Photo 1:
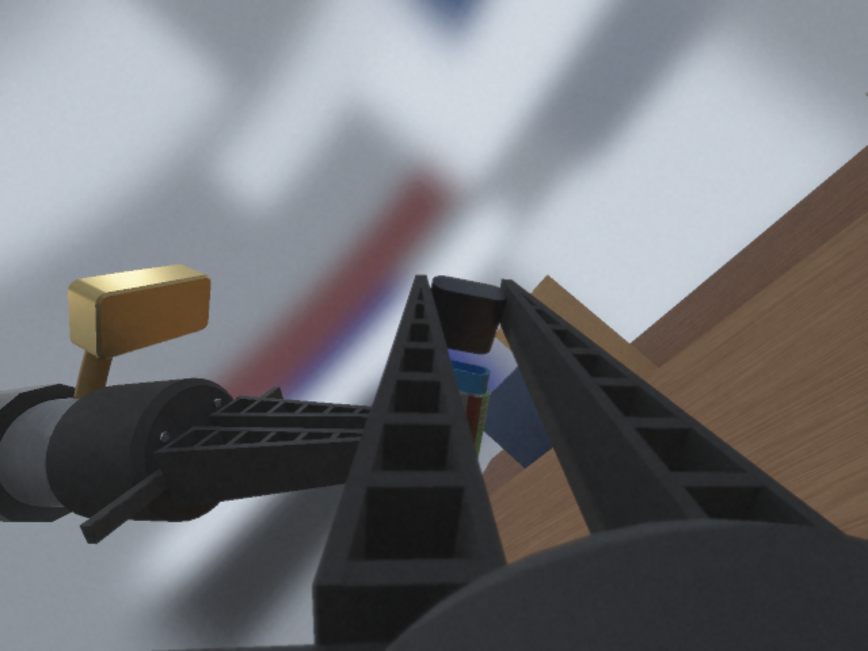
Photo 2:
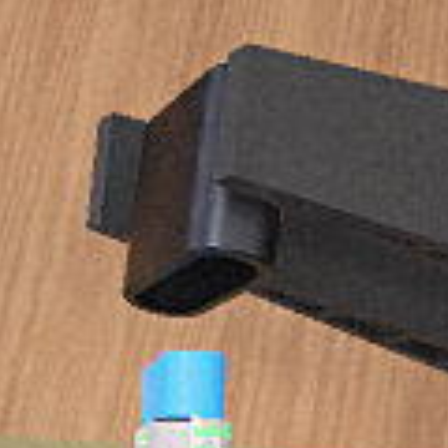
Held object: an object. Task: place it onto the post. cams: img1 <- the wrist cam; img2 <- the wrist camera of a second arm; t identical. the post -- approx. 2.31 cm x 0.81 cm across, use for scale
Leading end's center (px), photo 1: [455, 342]
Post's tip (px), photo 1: [460, 365]
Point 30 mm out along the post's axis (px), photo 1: [471, 291]
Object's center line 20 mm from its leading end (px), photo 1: [468, 295]
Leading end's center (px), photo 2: [194, 286]
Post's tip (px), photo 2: [183, 364]
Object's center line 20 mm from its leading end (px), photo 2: [215, 135]
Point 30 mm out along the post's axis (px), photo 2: [191, 127]
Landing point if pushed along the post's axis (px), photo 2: [191, 360]
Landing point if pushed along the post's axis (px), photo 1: [452, 364]
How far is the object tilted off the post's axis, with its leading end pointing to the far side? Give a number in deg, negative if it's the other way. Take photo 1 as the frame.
9
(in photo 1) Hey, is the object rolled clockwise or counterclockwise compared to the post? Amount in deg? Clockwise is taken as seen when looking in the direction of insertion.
Counterclockwise, 17°
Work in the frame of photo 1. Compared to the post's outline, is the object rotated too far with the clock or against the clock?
against
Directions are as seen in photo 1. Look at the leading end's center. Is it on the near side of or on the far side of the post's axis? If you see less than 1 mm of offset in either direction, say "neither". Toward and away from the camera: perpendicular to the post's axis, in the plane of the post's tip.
neither
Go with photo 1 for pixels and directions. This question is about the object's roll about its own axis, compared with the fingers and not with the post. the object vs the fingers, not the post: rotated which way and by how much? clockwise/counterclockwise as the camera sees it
clockwise, 5°
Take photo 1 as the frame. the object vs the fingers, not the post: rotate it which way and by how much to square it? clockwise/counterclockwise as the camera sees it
counterclockwise, 5°
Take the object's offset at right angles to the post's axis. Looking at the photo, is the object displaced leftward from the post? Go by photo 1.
Yes
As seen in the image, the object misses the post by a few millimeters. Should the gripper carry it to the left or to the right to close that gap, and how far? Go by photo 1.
To the right, 3.2 mm
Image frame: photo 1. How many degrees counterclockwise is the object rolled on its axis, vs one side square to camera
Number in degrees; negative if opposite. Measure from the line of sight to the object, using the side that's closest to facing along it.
10
